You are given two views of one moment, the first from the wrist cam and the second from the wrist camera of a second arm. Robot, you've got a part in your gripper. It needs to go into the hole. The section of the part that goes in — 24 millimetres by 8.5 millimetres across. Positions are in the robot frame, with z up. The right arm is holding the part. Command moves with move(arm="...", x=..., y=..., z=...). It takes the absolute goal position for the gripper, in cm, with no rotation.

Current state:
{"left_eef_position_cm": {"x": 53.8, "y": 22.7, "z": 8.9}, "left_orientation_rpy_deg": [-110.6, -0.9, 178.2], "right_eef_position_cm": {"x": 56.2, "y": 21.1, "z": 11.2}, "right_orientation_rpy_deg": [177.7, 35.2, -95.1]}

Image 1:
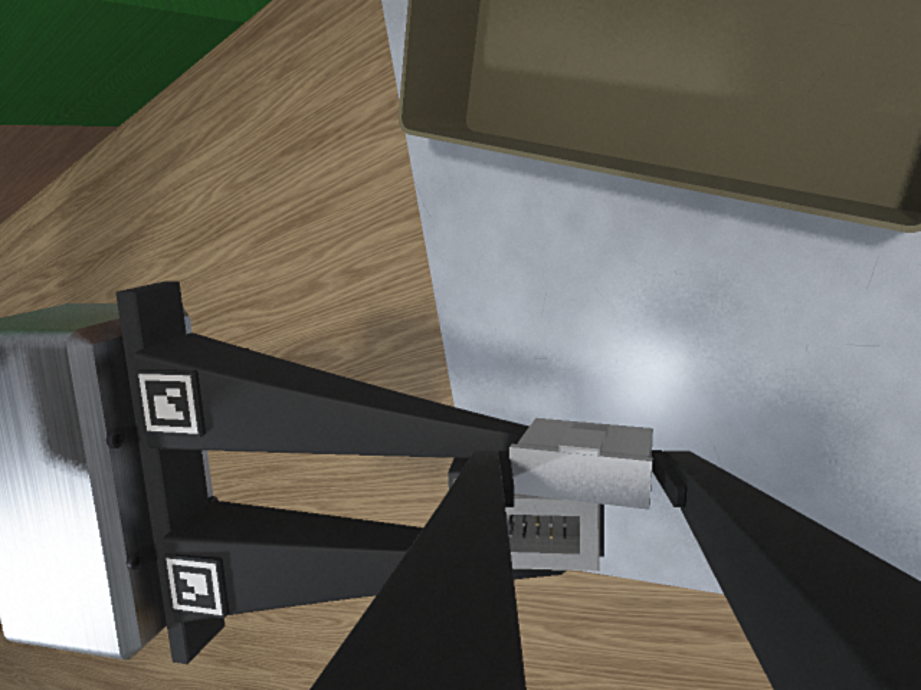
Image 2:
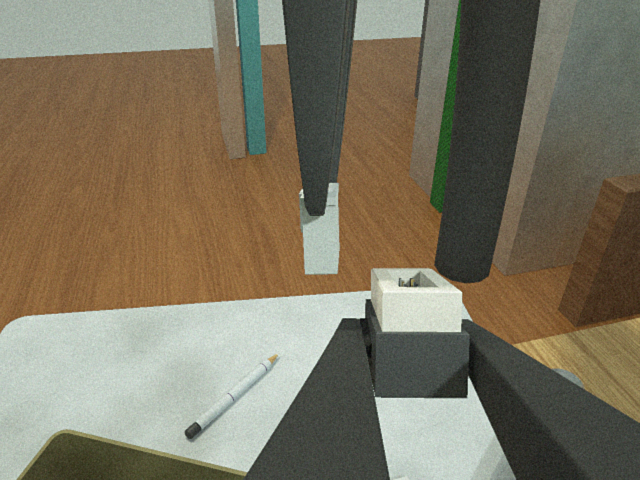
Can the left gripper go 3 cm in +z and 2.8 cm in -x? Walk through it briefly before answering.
Now at {"x": 53.8, "y": 22.7, "z": 8.9}
Move by {"x": -2.8, "y": 0.0, "z": 3.0}
x: 53.8 - 2.8 = 51.0
y: 22.7 + 0.0 = 22.7
z: 8.9 + 3.0 = 11.9
=> move(arm="left", x=51.0, y=22.7, z=11.9)
